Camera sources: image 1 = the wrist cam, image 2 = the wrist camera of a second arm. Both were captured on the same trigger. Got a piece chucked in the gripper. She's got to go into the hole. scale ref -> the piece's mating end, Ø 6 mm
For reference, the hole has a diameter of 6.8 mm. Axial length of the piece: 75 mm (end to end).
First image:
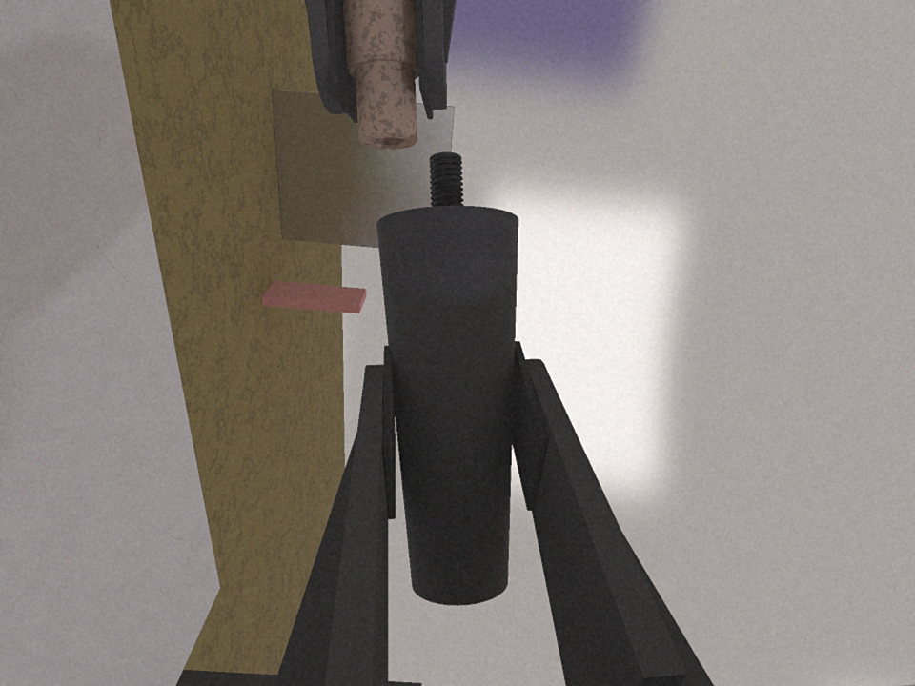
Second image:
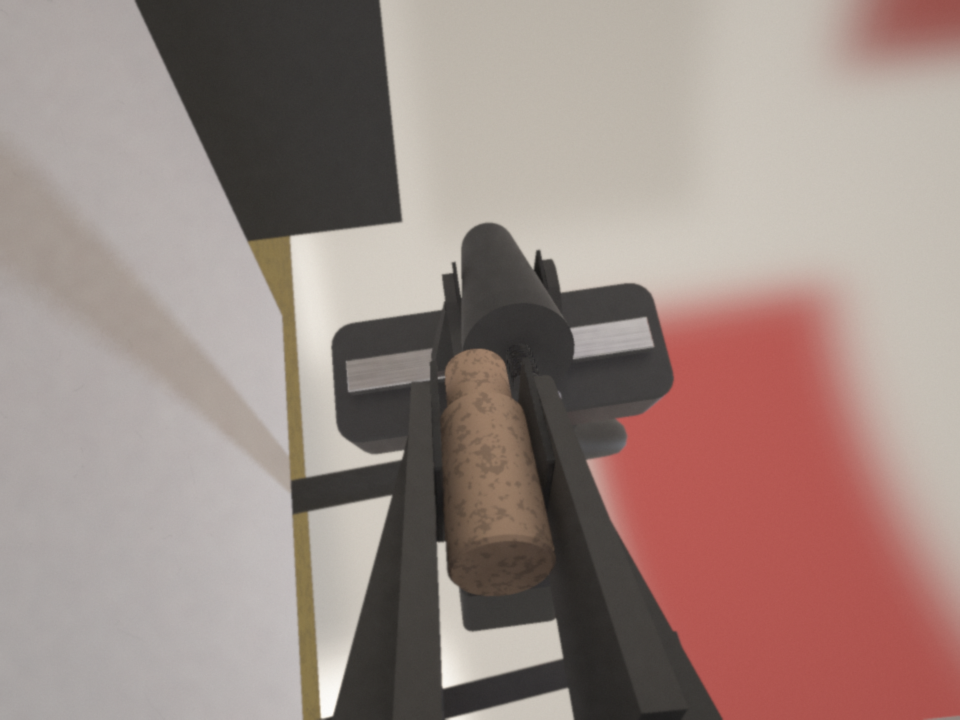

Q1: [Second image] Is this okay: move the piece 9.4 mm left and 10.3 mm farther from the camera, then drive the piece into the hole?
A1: Not yet. That move goes the wrong way. Tilt the piece's back end 6.7° closer to the camera, pivoting on its leading end. Move the piece 9.4 mm left and 10.3 mm closer to the camera. Then guide it straight in.

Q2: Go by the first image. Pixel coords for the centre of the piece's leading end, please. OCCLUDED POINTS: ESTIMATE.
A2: (445, 157)

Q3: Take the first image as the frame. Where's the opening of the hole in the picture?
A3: (388, 142)

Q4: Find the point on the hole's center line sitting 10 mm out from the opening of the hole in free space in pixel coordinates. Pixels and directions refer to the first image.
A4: (391, 196)

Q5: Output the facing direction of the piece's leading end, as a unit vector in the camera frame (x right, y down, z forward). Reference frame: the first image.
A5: [-0.03, -1.00, 0.00]

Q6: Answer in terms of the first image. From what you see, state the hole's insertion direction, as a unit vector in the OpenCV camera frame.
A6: [-0.04, -0.99, -0.12]

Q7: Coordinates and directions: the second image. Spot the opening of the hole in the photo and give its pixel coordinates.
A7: (475, 371)

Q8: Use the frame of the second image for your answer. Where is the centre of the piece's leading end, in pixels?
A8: (527, 384)

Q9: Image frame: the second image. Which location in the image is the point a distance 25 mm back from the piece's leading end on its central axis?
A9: (510, 325)

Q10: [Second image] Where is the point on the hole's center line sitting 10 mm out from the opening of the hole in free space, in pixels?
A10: (471, 338)

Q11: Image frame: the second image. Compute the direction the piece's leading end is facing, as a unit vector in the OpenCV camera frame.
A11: [0.09, 0.53, -0.84]

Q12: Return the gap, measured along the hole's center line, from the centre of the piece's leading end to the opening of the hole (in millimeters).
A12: 5.0

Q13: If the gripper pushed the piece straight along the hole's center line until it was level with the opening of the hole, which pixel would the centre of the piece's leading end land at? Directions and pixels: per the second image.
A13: (531, 401)

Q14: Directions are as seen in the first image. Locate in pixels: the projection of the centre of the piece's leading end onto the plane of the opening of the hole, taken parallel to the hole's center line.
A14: (444, 128)

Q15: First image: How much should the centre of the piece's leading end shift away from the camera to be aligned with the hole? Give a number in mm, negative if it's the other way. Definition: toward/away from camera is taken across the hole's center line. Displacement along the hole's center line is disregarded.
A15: 9.4

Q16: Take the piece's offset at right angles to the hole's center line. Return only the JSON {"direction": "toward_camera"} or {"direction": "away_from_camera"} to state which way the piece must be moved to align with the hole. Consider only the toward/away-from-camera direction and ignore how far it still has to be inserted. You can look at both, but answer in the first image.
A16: {"direction": "away_from_camera"}
